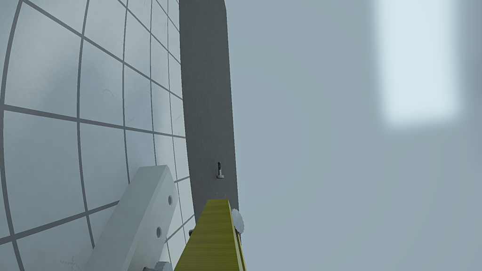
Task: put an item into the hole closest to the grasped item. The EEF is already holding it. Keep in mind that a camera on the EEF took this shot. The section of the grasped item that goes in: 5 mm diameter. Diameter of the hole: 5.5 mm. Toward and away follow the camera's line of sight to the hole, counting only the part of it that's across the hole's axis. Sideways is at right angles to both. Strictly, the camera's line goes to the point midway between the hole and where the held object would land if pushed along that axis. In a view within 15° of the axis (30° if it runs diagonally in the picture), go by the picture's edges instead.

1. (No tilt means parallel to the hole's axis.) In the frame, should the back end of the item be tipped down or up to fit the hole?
down

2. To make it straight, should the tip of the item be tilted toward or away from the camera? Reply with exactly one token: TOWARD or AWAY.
TOWARD

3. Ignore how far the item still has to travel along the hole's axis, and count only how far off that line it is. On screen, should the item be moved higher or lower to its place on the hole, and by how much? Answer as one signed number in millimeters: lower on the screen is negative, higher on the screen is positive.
+0.9 mm
